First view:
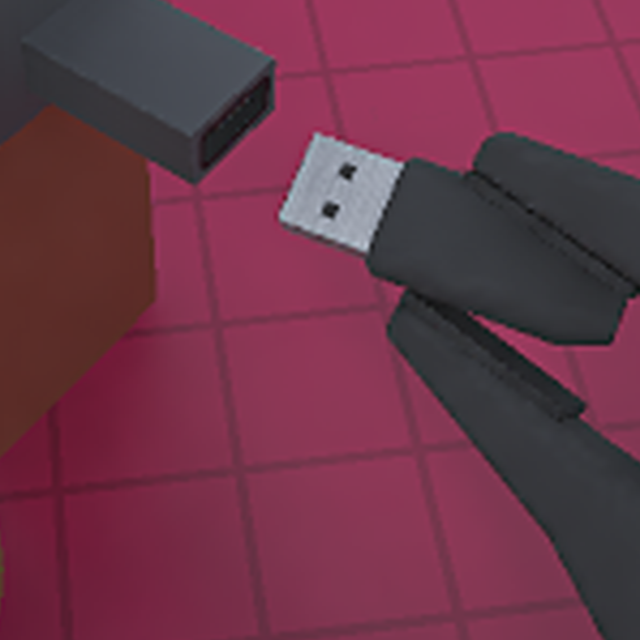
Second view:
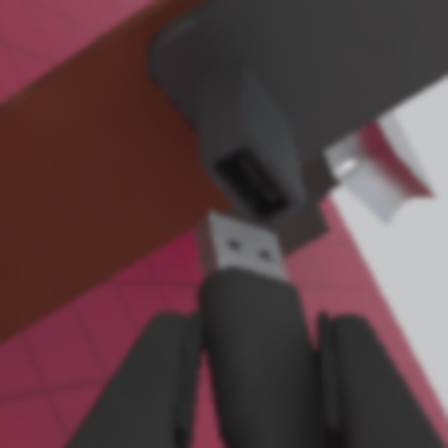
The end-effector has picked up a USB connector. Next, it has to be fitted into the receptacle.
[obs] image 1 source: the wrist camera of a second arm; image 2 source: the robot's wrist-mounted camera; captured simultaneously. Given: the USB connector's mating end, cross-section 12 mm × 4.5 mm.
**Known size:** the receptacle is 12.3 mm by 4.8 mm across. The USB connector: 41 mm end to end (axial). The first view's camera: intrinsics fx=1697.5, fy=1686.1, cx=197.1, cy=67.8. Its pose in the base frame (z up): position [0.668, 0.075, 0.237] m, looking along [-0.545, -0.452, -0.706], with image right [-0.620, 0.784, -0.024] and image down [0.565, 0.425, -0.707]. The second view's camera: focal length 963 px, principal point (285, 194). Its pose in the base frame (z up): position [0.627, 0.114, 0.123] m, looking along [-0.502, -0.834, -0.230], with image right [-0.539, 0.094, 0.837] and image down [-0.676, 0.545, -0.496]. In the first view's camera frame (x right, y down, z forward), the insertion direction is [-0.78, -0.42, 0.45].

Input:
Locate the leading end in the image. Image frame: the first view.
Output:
(298, 180)
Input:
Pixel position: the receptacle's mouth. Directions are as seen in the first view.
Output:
(234, 121)
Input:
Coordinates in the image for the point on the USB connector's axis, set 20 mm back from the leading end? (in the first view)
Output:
(451, 237)
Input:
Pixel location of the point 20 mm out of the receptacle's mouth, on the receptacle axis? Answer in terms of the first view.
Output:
(369, 195)
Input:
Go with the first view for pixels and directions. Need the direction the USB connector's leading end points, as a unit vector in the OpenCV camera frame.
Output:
[-0.89, -0.31, 0.32]
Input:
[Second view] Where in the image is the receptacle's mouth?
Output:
(253, 185)
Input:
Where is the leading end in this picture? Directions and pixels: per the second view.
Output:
(235, 232)
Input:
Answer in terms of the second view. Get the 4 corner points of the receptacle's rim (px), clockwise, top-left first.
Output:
(218, 166), (244, 150), (287, 204), (262, 218)
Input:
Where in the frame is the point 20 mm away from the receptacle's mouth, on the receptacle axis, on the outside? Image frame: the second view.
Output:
(263, 262)
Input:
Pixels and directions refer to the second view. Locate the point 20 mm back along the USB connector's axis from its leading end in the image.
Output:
(257, 337)
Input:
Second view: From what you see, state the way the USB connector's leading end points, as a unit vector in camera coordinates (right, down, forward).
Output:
[-0.19, -0.67, 0.71]
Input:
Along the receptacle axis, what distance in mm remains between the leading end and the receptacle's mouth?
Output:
10.0 mm
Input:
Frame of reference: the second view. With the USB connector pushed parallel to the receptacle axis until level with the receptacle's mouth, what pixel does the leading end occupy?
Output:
(232, 195)
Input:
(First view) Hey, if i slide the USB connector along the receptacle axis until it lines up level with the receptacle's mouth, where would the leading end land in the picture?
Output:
(233, 144)
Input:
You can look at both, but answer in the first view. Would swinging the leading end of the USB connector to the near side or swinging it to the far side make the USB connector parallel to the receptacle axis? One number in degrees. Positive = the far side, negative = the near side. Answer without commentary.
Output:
7.5
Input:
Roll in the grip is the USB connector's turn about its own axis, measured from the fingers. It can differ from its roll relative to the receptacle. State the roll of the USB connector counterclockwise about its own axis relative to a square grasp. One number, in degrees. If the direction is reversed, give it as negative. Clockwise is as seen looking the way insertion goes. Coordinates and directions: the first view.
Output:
-32.6
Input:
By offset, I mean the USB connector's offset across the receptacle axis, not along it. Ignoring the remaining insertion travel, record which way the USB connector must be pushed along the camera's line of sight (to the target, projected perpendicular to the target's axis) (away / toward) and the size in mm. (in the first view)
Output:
Toward, 2.9 mm
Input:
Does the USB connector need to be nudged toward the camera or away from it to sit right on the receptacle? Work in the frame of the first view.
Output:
Toward it
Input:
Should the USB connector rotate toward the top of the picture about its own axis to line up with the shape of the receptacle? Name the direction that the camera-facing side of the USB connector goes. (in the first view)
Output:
Yes
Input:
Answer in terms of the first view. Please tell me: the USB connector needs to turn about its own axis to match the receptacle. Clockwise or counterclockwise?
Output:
Clockwise
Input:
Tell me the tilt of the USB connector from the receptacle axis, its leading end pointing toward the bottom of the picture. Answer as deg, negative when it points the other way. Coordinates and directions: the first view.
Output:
8.7
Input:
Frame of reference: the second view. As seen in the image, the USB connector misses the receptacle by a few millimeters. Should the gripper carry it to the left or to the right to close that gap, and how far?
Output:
To the right, 3.6 mm
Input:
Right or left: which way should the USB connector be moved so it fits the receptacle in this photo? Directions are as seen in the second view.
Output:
right
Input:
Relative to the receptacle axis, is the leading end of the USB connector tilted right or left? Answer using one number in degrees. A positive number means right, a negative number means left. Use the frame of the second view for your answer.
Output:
-4.8
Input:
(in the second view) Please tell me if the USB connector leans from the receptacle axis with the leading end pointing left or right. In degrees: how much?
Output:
4.8° left
